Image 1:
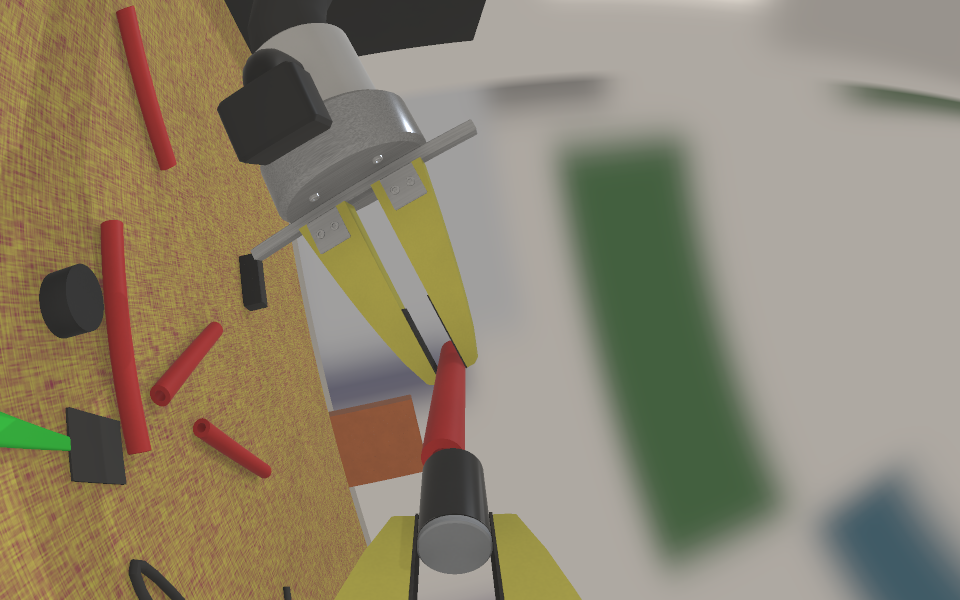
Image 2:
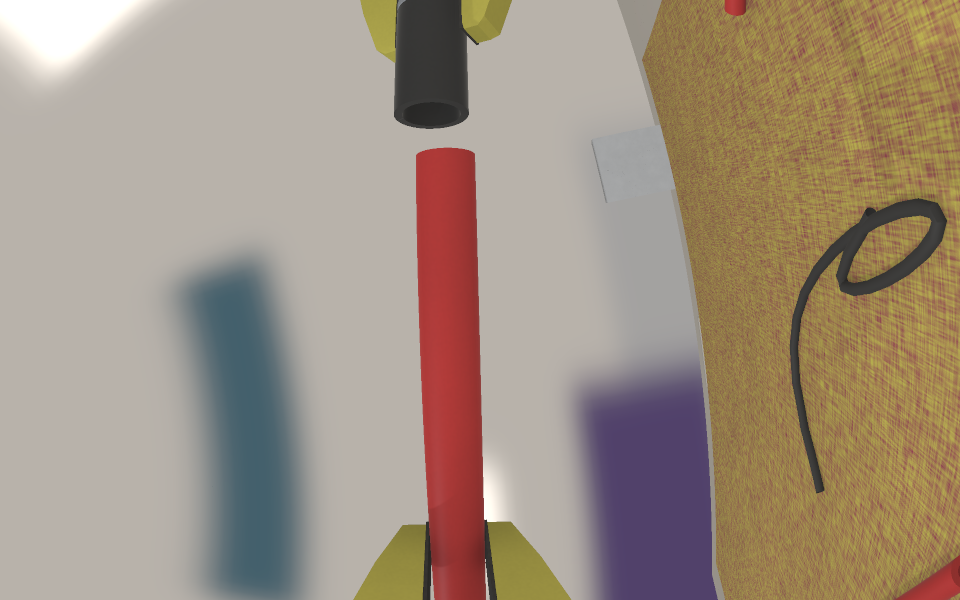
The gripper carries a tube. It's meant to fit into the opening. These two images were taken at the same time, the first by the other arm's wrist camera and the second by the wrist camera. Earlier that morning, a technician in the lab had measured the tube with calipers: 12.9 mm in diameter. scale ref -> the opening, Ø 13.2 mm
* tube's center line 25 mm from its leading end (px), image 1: (446, 423)

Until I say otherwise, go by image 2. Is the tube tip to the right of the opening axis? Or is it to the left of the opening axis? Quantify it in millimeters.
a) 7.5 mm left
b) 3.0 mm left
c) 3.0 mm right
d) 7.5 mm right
c

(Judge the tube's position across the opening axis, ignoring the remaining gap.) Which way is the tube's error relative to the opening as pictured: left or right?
Right
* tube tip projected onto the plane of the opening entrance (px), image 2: (444, 113)

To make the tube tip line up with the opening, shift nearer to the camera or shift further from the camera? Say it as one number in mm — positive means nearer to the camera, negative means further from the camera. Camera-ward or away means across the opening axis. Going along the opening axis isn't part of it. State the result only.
-0.5

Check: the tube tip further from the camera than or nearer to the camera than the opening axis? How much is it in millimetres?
nearer, 0.5 mm

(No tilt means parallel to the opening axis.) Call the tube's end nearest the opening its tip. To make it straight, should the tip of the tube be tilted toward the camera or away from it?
The tip should be tilted 4° away from the camera.

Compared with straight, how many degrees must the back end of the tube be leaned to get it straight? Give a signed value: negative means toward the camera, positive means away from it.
-4°
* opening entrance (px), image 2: (431, 114)
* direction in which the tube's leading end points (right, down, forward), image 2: [-0.03, -1.00, -0.04]
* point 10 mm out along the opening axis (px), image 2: (431, 155)
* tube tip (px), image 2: (445, 155)
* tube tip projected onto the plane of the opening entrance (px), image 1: (442, 477)
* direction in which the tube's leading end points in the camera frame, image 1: [0.02, 0.18, -0.98]

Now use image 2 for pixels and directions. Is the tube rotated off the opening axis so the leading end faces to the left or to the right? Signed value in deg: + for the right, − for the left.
0

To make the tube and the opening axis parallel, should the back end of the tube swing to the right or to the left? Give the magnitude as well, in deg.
0°
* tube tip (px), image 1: (442, 458)
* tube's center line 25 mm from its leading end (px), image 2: (447, 269)
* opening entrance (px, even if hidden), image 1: (452, 473)
